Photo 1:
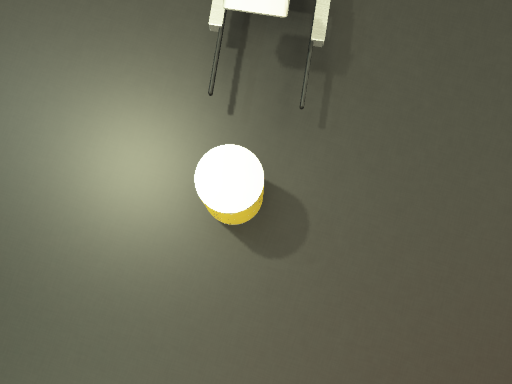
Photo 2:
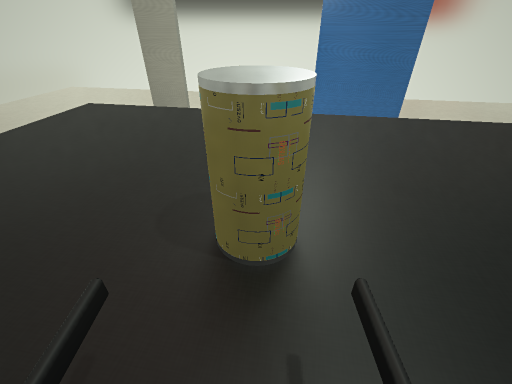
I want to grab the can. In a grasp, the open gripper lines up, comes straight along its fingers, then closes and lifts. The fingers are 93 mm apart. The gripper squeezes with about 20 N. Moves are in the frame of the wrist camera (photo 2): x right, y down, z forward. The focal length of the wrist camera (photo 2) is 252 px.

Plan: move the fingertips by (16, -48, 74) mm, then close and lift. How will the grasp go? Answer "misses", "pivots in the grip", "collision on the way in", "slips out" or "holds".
holds

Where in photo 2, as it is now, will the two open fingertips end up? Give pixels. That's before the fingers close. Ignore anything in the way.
(196, 173) and (334, 173)

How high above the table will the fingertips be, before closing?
61 mm

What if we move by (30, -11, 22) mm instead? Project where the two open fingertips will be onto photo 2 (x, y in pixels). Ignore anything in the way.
(198, 243) and (397, 243)

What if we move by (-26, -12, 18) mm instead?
(74, 243) and (280, 243)

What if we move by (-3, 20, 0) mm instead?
(100, 337) and (344, 337)

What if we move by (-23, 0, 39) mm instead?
(107, 258) and (281, 258)

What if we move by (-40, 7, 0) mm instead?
(2, 304) and (246, 304)

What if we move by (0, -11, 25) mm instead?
(138, 242) and (332, 242)

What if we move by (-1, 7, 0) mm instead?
(104, 303) and (349, 303)
